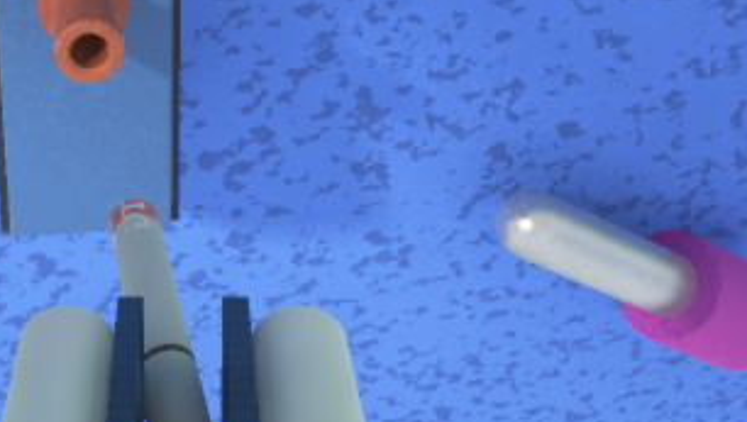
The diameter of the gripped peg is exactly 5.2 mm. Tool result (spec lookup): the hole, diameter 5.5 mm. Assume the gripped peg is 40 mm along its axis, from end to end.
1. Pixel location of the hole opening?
[90, 53]
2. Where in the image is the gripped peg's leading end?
[133, 218]
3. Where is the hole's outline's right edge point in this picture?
[109, 50]
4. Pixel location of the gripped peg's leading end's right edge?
[153, 214]
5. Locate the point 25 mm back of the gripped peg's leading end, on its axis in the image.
[169, 382]
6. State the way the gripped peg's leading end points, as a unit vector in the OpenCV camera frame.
[-0.17, -0.39, 0.91]
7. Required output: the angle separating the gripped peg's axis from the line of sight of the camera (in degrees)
35°
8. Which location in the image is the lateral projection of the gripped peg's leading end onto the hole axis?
[110, 217]
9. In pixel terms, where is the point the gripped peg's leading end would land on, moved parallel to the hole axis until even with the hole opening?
[108, 53]
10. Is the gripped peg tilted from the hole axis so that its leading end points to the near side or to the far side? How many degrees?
far side, 1°
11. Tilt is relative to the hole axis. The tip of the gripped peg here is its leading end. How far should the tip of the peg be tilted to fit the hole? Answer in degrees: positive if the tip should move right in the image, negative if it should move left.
+2°
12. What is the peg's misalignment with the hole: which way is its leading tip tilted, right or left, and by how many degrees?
Left, 2 degrees
